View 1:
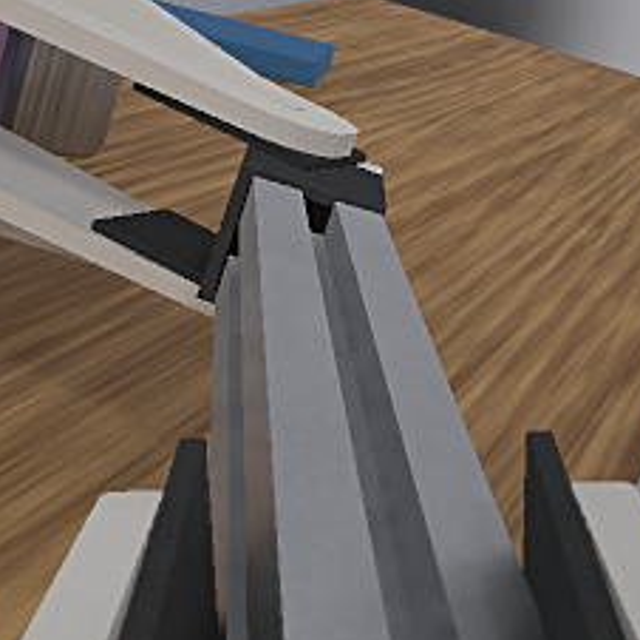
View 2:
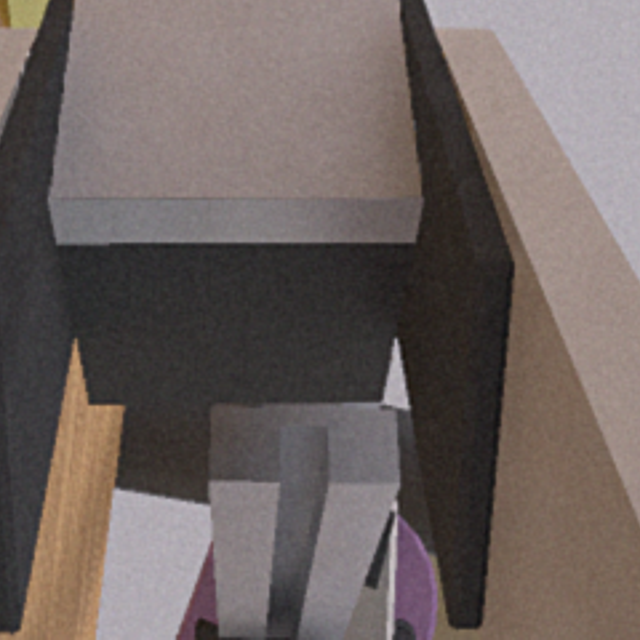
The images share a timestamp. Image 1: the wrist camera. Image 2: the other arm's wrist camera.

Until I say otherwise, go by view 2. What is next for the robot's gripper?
Swing the gripped workpiece's back end 5° towards the camera, pivoting on its tip. Shift the gripped workpiece 6 mm left. Then guide it straight in.

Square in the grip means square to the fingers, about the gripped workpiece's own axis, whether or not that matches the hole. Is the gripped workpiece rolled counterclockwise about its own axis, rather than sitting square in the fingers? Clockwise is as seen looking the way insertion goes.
no
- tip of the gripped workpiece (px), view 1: [298, 257]
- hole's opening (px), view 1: [290, 255]
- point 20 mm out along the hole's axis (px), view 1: [281, 304]
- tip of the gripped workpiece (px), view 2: [303, 383]
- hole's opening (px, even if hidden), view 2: [236, 269]
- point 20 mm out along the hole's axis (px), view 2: [236, 389]
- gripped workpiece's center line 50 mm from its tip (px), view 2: [285, 530]
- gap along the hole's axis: 19 mm
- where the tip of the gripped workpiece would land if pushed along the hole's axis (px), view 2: [313, 269]
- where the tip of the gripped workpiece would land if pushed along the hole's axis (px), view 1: [304, 215]

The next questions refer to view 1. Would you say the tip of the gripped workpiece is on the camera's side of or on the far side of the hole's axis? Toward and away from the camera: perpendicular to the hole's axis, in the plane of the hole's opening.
camera's side

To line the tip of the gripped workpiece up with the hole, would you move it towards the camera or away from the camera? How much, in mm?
away, 5 mm

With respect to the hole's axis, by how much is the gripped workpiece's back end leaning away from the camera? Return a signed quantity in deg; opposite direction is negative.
1

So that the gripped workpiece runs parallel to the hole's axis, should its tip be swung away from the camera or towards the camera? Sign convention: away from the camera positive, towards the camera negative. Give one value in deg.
1
